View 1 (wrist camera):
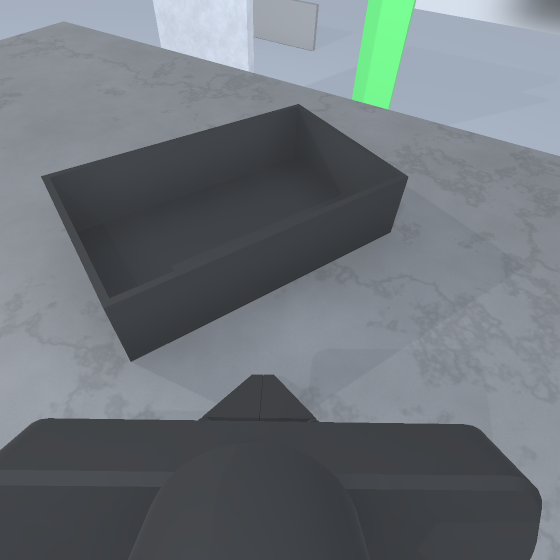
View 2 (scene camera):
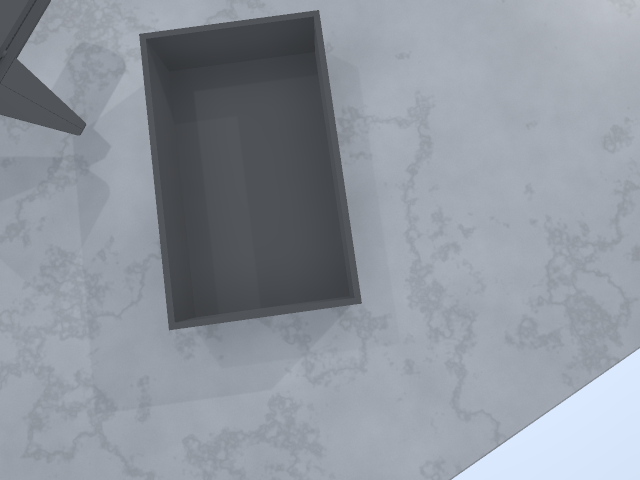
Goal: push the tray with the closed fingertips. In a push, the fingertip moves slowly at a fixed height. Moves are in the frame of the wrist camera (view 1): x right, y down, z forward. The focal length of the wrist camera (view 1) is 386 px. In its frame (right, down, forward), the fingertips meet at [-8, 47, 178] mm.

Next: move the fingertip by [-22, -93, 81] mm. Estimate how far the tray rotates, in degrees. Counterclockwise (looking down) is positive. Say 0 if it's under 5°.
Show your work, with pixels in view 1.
The push goes from [263, 381] to [235, 210].
In view 1, it goes mostly up.
The center of mass is at [232, 216].
The push's line passes through the center of mass.
Pushing up, through the center of mass, slides it with almost no turn.
Answer: 0

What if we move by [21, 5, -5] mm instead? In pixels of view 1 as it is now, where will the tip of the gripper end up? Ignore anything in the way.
[308, 394]

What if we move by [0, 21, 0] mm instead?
[263, 426]

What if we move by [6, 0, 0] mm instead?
[274, 381]

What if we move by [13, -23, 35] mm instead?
[288, 322]

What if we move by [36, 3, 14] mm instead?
[336, 378]

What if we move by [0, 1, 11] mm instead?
[264, 377]
